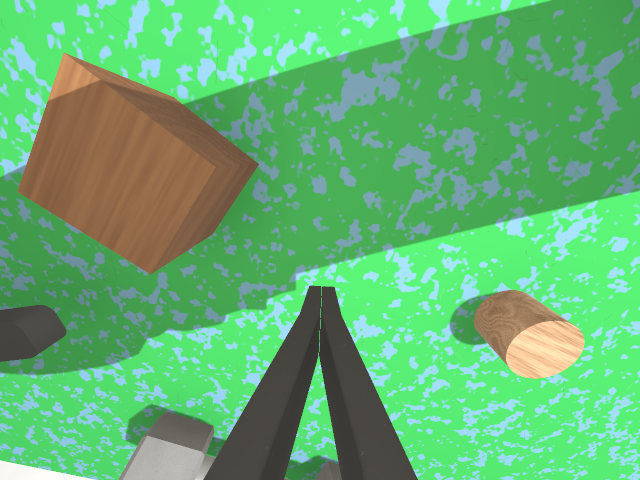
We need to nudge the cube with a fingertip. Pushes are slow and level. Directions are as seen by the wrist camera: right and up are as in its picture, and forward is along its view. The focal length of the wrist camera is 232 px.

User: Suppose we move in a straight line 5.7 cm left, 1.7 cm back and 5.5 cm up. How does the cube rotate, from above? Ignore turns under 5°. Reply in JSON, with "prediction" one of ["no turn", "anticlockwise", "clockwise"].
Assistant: {"prediction": "anticlockwise"}
